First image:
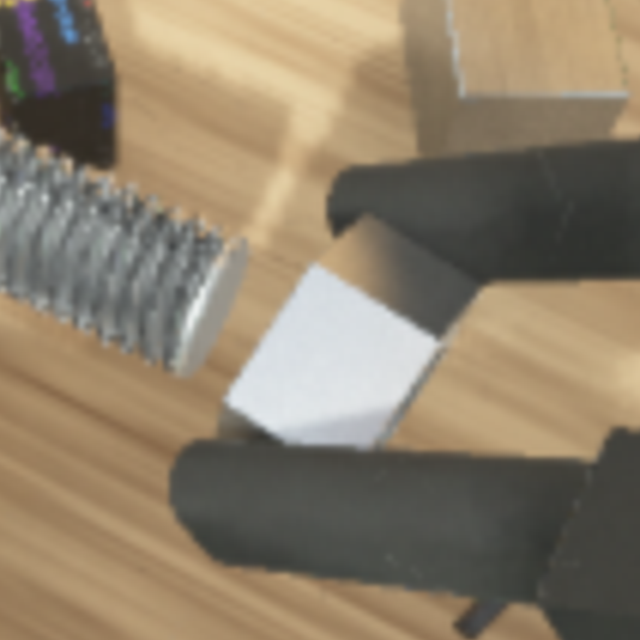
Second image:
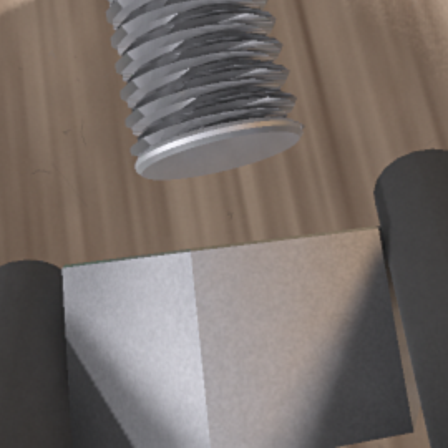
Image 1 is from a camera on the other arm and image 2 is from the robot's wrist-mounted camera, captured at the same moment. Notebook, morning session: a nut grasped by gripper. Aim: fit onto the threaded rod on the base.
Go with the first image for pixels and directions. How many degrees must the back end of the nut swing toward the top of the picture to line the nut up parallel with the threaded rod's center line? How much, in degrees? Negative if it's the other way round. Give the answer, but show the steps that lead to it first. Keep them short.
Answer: Leading end at (283, 340)
20 mm back along its center line: (396, 414)
If it were straight, that would be at (406, 397)
The difference has a component of 19.5 px toward the bottom of the picture
At about 6.91 px/mm, that's 19.5 / 6.91 = 2.8 mm
Its back end leans asin(2.8 / 20) = 8° that way, so its leading end points toward the top of the picture
=> 8
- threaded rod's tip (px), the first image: (217, 310)
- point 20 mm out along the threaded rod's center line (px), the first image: (338, 365)
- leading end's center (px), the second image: (235, 244)
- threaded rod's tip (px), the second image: (221, 157)
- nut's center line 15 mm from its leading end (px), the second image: (251, 376)
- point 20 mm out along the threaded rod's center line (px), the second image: (257, 319)
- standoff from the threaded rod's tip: 11.1 mm
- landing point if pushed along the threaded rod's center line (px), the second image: (216, 157)
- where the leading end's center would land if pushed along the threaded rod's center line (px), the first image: (216, 310)
